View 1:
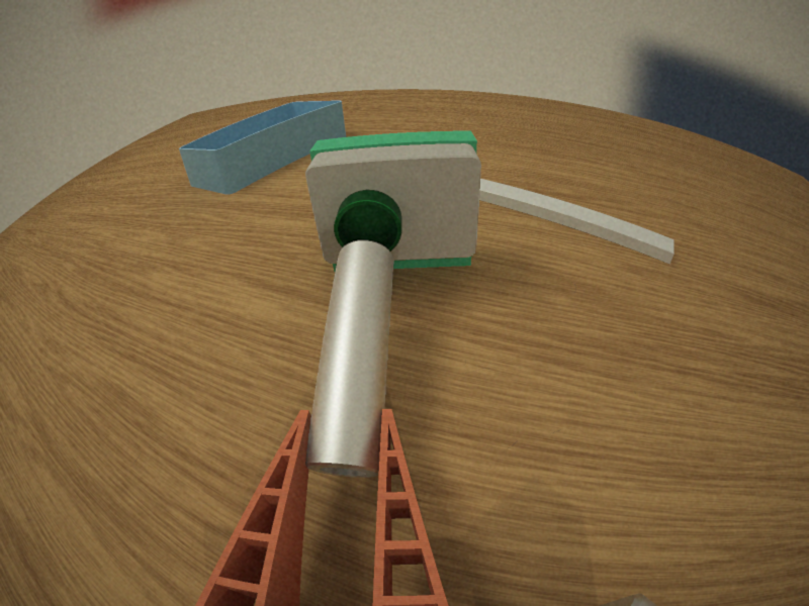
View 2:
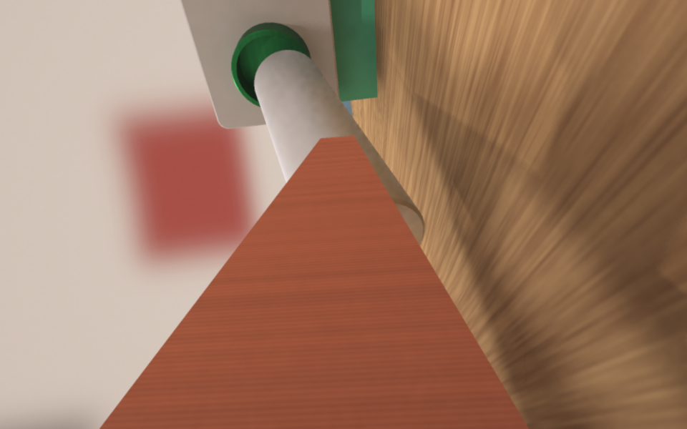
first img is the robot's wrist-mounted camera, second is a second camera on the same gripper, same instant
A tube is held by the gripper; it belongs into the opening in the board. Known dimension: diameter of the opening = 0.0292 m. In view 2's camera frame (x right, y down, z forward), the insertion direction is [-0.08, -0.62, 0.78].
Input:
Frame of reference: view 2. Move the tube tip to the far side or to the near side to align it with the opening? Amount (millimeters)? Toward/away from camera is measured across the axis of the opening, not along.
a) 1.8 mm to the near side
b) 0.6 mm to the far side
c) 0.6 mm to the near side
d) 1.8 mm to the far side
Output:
d
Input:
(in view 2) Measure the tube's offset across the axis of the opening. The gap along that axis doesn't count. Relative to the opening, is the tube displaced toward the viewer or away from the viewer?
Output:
Toward the viewer
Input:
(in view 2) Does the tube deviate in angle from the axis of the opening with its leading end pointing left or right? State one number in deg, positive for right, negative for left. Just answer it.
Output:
-12
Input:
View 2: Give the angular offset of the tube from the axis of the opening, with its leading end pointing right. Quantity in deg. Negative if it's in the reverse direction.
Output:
-12
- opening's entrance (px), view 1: [367, 231]
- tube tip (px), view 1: [365, 260]
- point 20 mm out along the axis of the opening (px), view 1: [363, 254]
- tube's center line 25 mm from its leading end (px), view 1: [360, 304]
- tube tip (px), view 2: [288, 84]
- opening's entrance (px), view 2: [271, 72]
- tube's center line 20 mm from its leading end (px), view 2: [298, 105]
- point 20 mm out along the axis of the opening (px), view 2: [268, 90]
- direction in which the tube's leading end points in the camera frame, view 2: [-0.29, -0.62, 0.73]
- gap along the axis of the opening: 14.8 mm
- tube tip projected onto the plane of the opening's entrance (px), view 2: [288, 71]
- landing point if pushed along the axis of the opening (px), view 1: [368, 243]
